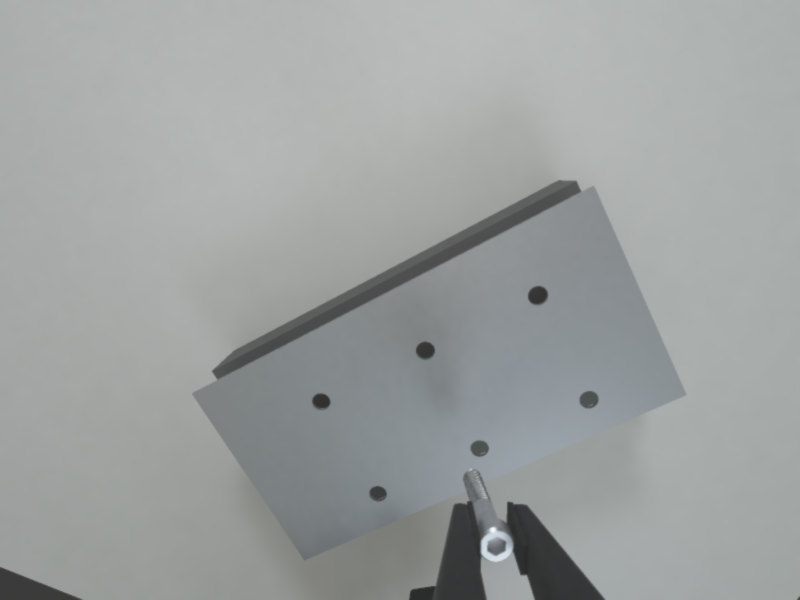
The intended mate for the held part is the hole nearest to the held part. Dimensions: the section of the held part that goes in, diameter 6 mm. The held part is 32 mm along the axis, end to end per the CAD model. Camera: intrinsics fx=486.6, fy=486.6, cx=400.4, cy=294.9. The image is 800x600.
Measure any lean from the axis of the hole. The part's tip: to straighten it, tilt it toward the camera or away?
Toward, by 4°.
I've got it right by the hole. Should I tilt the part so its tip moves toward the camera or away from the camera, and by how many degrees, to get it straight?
Tip toward the camera, 4°
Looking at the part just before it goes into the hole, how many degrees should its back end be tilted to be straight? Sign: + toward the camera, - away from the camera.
-4°
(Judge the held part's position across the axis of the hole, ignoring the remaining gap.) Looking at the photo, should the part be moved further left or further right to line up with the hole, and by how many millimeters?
Further right, 4.1 mm
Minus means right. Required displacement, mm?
-4.1 mm
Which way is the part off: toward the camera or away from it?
Toward the camera, 2.0 mm.
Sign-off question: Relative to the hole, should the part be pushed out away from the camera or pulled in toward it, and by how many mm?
Out away from the camera, 2.0 mm
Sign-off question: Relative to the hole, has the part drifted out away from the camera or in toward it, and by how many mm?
In toward the camera, 2.0 mm
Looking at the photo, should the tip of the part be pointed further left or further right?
It should be pointed further right.
